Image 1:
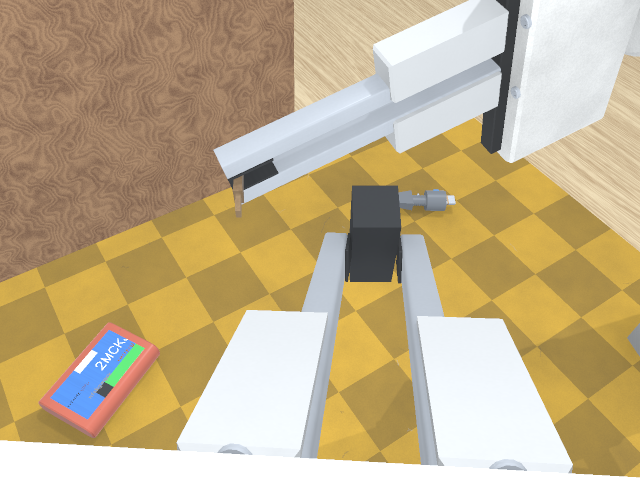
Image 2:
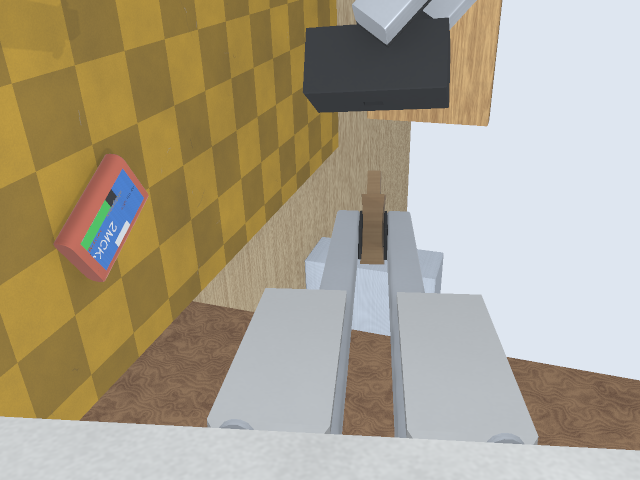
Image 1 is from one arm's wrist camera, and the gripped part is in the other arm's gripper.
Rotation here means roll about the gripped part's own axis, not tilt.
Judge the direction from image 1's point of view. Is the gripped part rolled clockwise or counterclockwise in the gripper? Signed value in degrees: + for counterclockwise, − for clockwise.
-11
